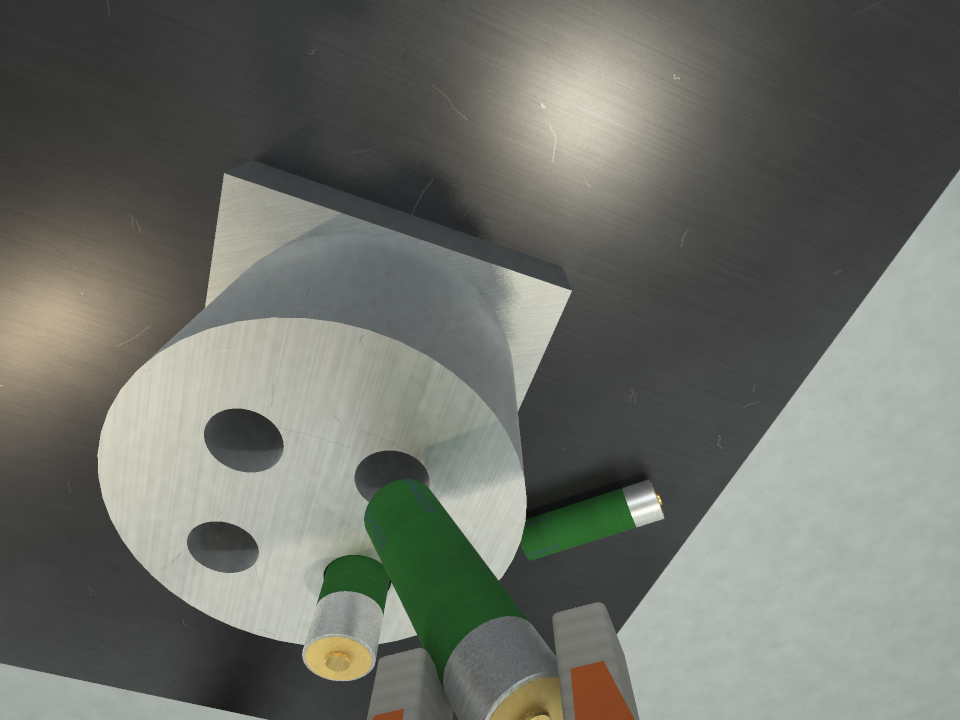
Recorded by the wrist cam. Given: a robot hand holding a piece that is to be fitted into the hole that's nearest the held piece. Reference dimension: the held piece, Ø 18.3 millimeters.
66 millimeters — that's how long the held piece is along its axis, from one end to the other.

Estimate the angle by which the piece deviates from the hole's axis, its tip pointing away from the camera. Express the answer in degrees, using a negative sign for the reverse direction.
15

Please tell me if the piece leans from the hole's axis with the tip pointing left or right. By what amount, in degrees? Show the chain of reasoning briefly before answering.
Tip at (400, 512)
50 mm back along its center line: (487, 654)
If it were straight, that would be at (364, 714)
The difference has a component of 109.7 px right
At about 5.73 px/mm, that's 109.7 / 5.73 = 19.1 mm
Its rear end leans asin(19.1 / 50) = 22° that way, so its tip points left
=> Left, 22°

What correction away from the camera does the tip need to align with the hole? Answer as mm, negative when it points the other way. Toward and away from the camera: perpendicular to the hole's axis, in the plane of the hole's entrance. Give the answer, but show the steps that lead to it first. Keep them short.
Tip at (400, 512), hole at (392, 480)
Gap along the axis ≈ 9.1 mm
Pushed straight in, it lands at (404, 487)
Its miss has a component of 5.0 px farther from the camera
Scale that way ≈ 3.0 px/mm
Offset = 5.0 / 3.0 = 1.7 mm
=> -1.7

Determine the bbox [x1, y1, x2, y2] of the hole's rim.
[354, 450, 429, 509]

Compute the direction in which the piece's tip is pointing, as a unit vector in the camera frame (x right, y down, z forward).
[-0.43, -0.27, 0.86]

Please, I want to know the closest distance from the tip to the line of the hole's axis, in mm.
3.8 mm
